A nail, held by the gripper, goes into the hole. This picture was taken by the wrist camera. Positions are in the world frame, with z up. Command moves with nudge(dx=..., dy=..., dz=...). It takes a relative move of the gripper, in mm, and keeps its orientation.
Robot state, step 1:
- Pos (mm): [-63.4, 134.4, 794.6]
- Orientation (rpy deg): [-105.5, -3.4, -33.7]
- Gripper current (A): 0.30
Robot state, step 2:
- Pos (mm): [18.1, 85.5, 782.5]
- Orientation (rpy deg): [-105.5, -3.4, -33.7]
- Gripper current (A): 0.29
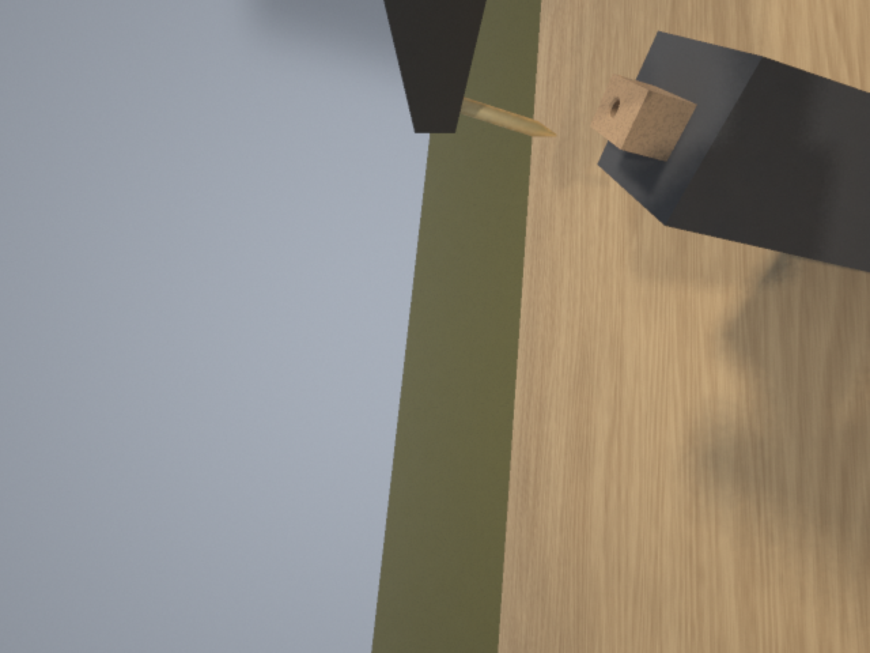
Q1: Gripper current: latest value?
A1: 0.29 A
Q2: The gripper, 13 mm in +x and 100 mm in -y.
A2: nudge(dx=13.0, dy=-100.0, dz=0.0)
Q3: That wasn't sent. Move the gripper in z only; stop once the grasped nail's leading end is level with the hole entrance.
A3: nudge(dx=0.0, dy=0.0, dz=-20.9)
